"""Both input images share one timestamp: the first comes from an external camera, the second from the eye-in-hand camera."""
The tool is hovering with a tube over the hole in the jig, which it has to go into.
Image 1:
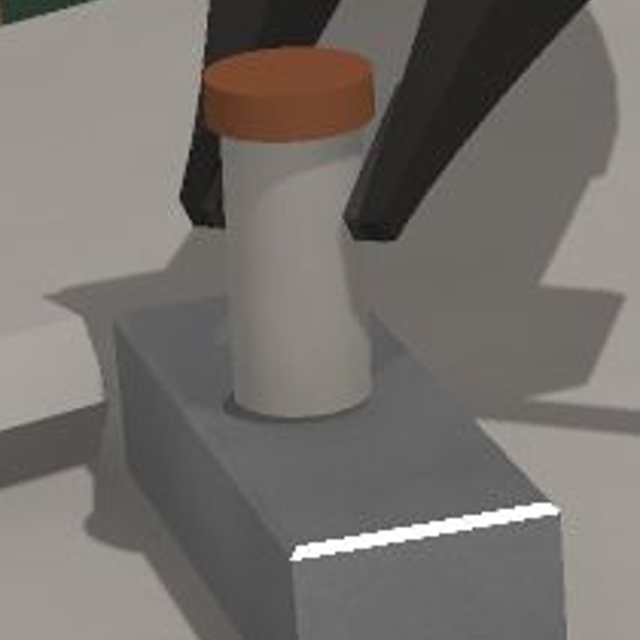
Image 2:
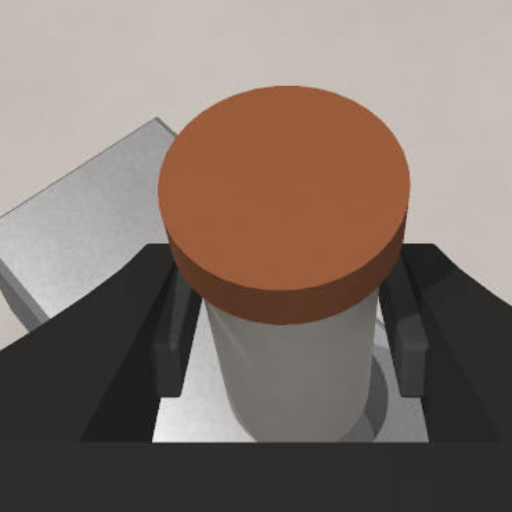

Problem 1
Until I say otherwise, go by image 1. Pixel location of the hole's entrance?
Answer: (292, 399)
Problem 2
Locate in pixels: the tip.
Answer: (303, 398)
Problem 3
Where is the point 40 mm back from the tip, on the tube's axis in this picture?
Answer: (290, 125)
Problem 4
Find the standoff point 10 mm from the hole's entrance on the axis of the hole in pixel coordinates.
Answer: (287, 332)
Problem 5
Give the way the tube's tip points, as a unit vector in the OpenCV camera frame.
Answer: [0.06, 0.88, 0.47]
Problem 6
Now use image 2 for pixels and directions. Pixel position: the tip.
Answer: (297, 383)
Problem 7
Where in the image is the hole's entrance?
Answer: (315, 393)
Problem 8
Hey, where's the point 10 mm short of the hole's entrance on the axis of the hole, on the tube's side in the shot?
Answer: (317, 362)
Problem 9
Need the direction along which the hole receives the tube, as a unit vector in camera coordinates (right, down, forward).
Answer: [0.00, 0.62, 0.78]
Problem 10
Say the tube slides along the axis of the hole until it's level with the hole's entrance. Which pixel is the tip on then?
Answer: (297, 385)
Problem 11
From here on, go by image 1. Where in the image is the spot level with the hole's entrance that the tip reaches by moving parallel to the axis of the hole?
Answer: (303, 403)
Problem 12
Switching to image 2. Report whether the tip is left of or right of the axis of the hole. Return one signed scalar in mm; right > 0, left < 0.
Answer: -2.4
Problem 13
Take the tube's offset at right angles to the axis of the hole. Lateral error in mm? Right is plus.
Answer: -2.4 mm
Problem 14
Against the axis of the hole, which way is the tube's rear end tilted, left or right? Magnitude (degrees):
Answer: Left, 2 deg
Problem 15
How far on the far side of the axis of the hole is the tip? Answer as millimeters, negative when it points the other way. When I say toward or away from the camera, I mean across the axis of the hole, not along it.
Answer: 1.0
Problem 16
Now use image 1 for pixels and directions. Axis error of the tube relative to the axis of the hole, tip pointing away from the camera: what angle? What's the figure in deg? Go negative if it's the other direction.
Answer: 1
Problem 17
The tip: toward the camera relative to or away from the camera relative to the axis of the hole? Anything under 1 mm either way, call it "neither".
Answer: Toward
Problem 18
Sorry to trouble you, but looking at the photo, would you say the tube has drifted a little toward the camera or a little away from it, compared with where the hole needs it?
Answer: toward
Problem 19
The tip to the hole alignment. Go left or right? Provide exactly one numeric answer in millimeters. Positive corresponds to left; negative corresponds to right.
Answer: 1.5
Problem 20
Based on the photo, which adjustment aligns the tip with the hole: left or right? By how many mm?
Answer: Left, 1.5 mm
